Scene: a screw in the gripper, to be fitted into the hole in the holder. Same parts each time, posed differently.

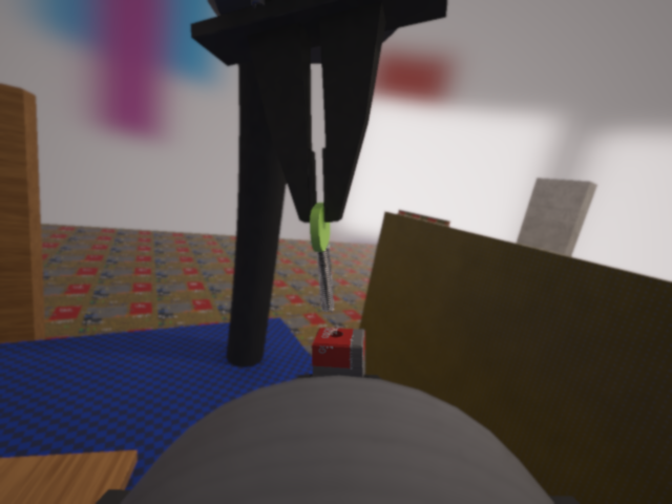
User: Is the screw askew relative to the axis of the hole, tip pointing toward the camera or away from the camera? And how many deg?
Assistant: 12° away
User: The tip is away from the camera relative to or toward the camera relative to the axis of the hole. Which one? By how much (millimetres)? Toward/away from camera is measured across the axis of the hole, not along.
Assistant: 1.2 mm away
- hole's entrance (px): (336, 334)
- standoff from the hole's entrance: 11.9 mm

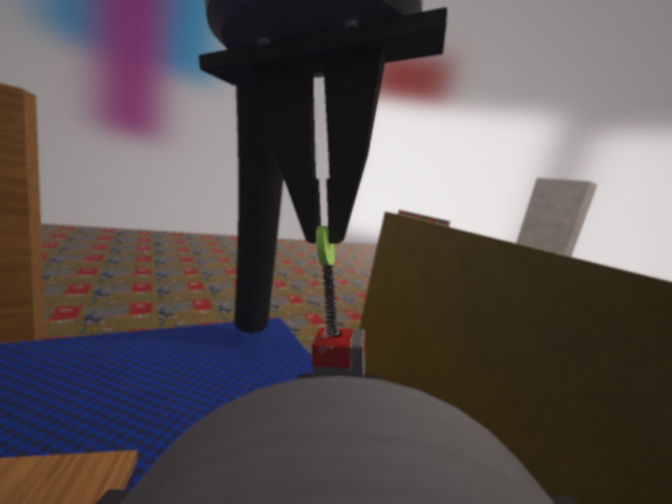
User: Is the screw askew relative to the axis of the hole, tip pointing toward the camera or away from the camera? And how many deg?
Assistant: 16° toward
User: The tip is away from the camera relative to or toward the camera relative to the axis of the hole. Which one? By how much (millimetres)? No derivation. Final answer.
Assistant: 4.3 mm toward
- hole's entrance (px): (336, 334)
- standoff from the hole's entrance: 2.1 mm

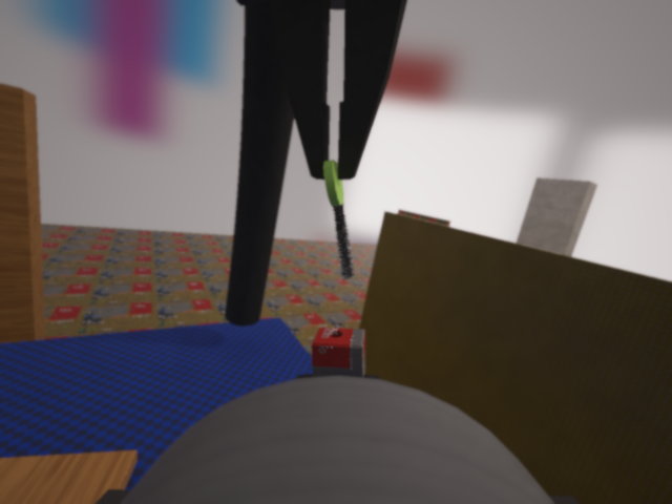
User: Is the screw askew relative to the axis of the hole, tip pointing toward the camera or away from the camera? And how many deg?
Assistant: 2° toward
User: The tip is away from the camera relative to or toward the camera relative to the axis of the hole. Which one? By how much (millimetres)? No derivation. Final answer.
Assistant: 5.1 mm toward
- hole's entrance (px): (336, 334)
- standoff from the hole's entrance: 28.3 mm

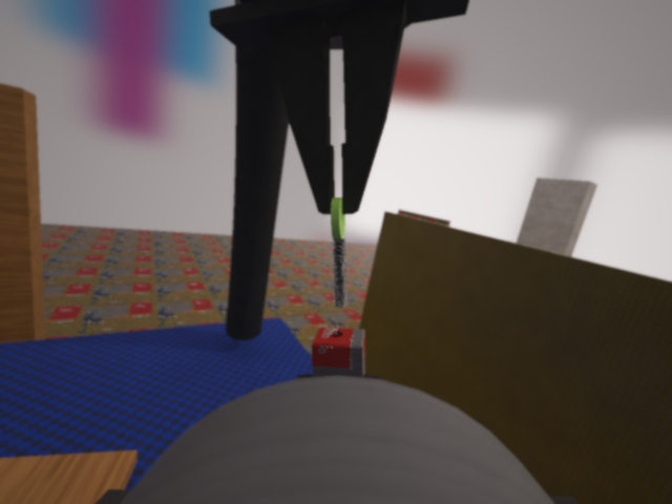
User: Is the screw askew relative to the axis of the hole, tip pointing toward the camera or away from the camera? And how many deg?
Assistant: 0°
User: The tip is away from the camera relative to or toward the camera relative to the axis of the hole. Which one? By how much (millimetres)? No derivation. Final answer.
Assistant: 0.9 mm away
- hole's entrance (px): (336, 334)
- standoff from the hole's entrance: 13.7 mm
